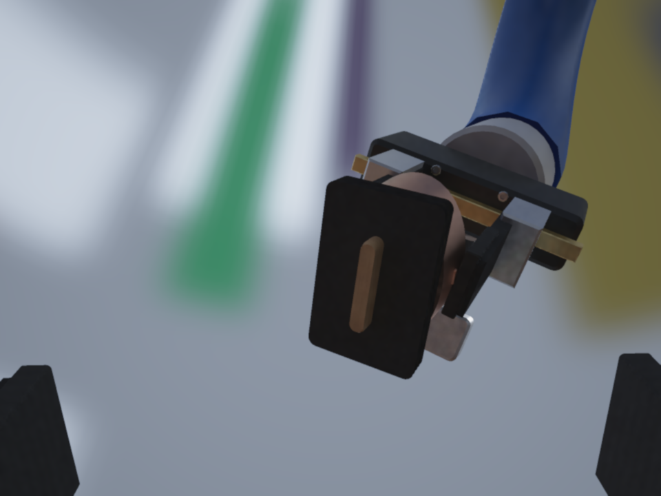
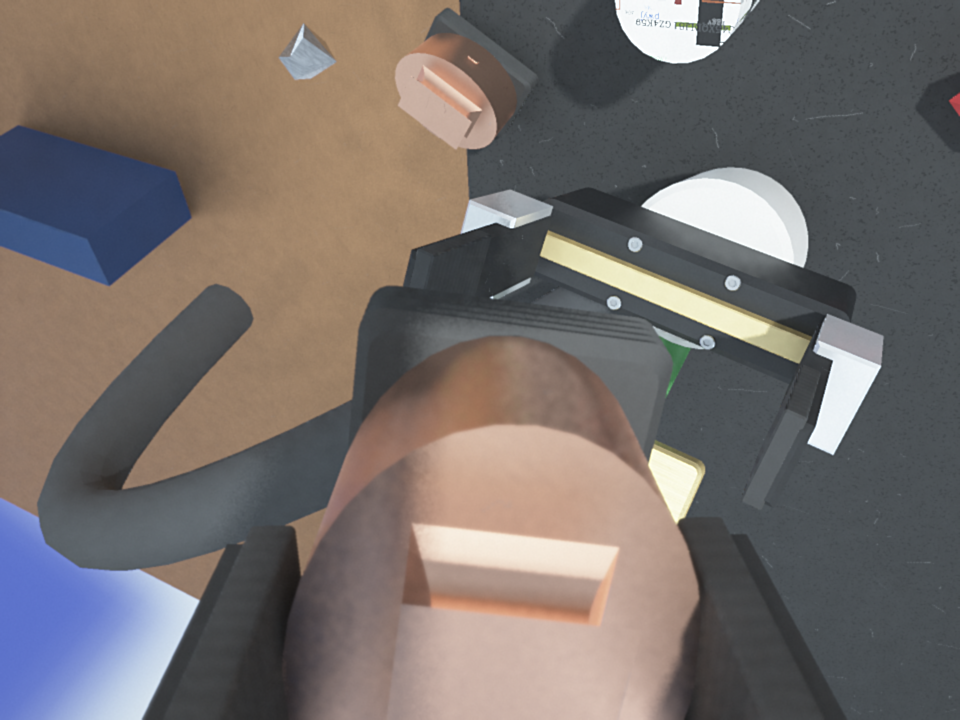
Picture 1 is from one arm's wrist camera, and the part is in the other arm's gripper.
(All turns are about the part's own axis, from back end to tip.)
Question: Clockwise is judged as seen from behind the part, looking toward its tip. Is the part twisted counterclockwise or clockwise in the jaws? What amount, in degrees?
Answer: clockwise, 9 degrees
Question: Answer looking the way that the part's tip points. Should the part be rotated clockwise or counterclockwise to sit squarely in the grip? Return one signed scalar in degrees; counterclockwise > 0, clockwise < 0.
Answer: 9
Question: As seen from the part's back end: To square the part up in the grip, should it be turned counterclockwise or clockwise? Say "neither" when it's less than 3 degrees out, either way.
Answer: counterclockwise
